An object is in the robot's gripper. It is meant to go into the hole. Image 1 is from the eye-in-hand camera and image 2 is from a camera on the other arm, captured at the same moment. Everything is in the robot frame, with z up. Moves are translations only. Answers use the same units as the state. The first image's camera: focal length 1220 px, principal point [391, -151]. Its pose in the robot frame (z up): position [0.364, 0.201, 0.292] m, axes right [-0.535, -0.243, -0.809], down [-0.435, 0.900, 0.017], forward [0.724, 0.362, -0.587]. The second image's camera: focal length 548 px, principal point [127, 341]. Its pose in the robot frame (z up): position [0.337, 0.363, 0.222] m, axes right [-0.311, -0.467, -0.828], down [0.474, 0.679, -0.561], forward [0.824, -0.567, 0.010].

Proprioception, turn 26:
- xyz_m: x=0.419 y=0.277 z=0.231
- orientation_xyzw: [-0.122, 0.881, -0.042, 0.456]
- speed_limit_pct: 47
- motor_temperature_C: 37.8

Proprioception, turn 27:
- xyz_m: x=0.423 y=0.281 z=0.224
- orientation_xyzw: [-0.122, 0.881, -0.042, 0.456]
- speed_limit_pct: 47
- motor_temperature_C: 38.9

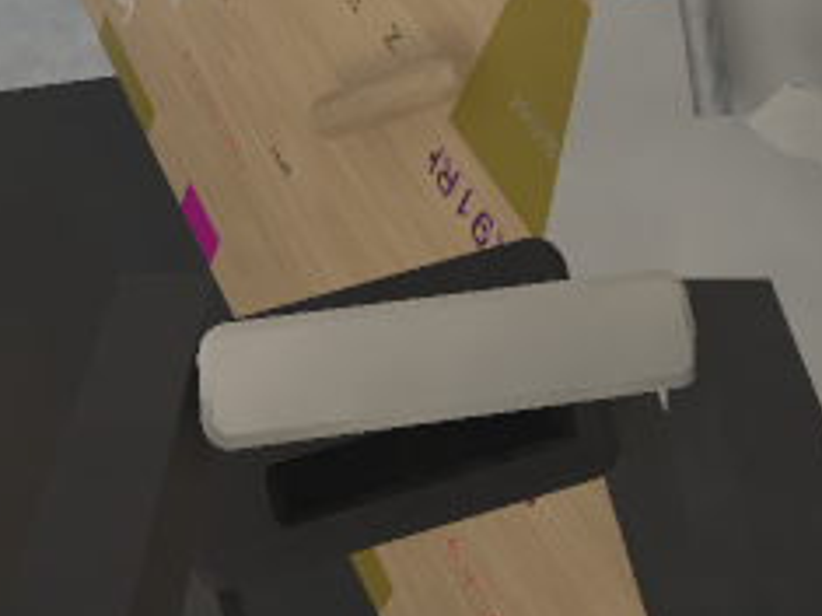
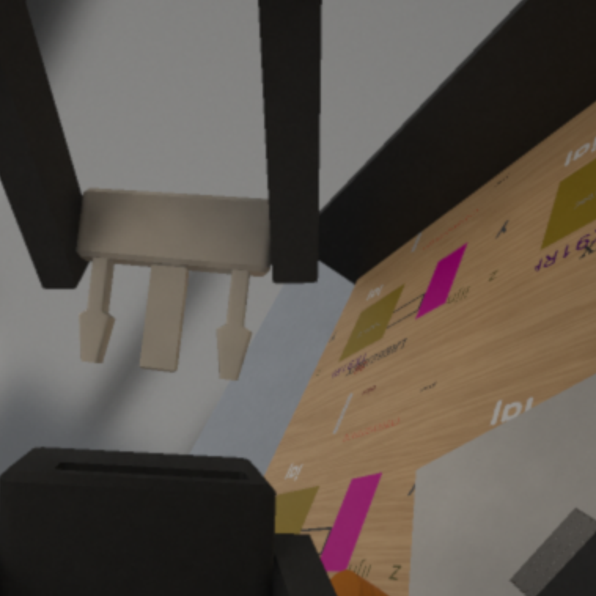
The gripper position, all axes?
x=0.423 y=0.281 z=0.224
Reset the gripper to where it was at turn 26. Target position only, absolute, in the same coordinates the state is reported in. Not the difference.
x=0.419 y=0.277 z=0.231
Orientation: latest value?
[-0.122, 0.881, -0.042, 0.456]
